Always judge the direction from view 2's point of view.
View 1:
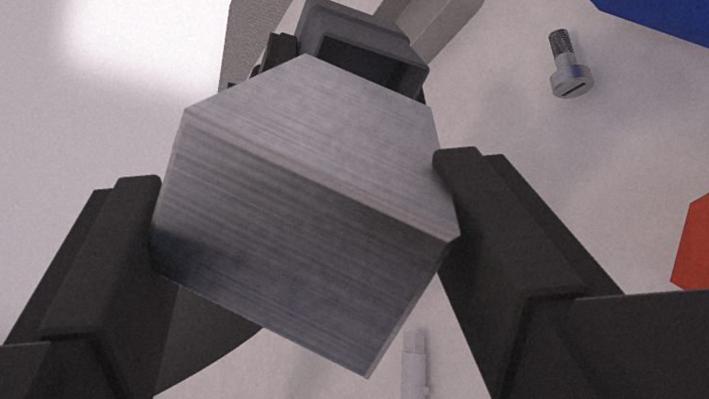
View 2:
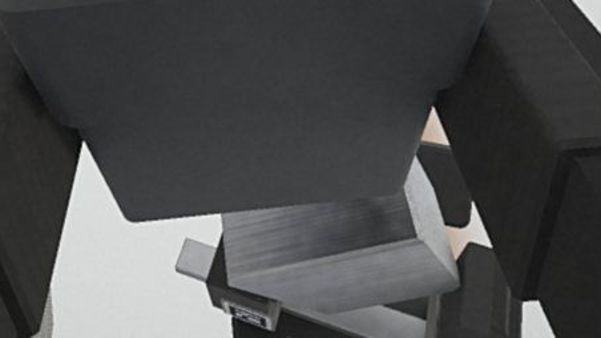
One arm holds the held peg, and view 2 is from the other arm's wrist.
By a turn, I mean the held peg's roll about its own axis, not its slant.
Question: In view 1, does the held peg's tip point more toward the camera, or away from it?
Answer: away
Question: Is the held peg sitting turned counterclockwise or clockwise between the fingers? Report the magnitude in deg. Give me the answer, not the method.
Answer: counterclockwise, 26°
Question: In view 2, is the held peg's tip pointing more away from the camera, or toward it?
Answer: toward
